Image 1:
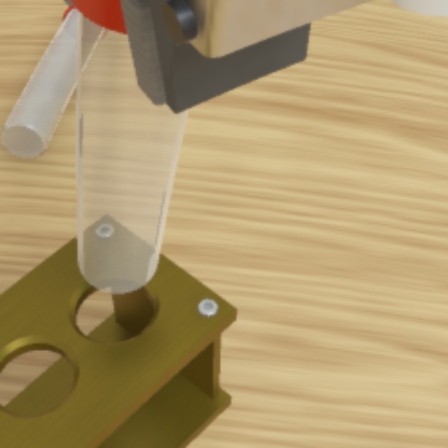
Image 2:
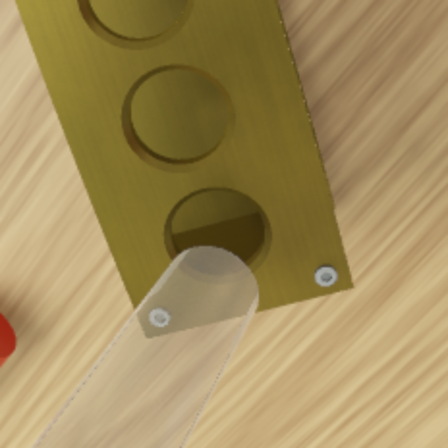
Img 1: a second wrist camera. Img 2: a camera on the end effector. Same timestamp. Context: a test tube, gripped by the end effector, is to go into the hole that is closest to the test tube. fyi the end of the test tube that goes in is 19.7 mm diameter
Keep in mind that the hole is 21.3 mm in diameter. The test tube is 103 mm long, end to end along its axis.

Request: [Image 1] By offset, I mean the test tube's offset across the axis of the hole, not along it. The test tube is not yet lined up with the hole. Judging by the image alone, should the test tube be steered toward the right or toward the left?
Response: Toward the left
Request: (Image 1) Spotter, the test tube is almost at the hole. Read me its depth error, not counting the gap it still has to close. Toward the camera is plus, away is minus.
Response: -0.8 mm
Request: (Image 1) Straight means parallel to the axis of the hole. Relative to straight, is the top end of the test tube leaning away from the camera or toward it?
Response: It leans 14 degrees toward the camera.
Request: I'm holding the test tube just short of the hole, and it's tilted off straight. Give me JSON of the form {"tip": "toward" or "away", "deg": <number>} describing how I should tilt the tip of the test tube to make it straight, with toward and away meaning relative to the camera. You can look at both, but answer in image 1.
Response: {"tip": "toward", "deg": 14}
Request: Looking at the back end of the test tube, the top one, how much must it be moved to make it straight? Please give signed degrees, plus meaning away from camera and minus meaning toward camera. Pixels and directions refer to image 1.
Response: +14°
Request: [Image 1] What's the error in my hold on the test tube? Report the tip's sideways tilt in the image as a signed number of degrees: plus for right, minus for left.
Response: -5°
